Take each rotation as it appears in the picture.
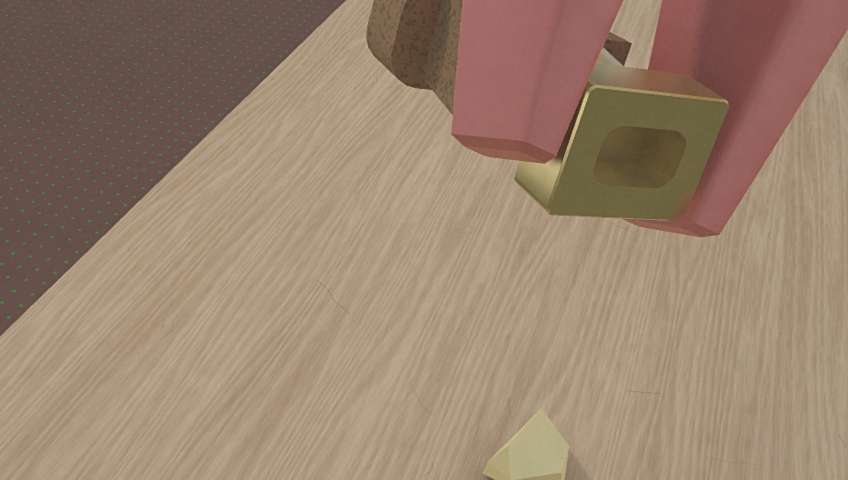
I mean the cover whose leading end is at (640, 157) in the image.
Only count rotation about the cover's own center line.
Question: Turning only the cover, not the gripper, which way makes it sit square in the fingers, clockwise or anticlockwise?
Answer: Clockwise
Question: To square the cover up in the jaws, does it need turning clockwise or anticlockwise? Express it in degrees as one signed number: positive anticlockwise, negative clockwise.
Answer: -17
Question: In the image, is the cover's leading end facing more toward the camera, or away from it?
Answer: Toward
